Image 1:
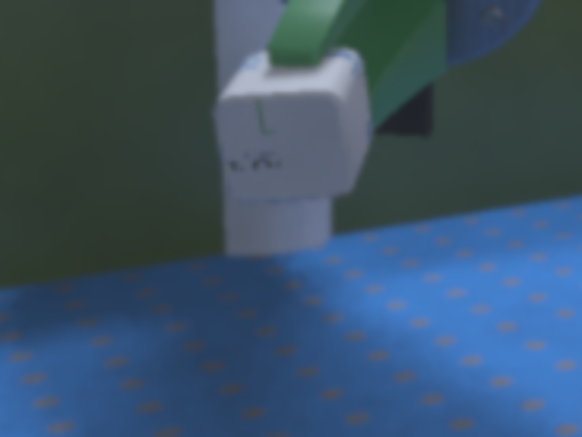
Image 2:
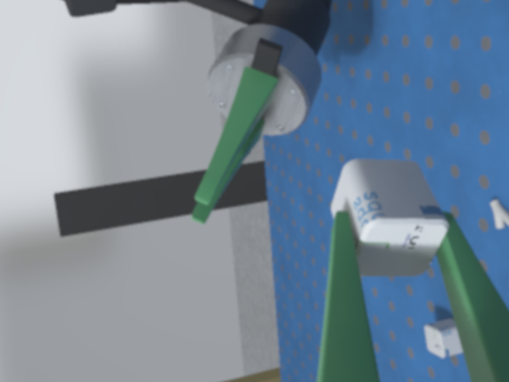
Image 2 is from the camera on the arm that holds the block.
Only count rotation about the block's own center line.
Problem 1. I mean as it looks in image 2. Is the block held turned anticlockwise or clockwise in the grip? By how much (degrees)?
Clockwise, 6°

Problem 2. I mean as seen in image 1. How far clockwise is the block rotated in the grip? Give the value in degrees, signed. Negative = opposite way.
-6

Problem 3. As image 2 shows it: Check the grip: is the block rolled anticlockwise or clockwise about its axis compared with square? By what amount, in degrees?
Clockwise, 6°

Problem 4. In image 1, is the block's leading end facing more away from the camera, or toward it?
Toward

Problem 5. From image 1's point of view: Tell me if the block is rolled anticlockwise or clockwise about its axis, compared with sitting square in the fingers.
Anticlockwise
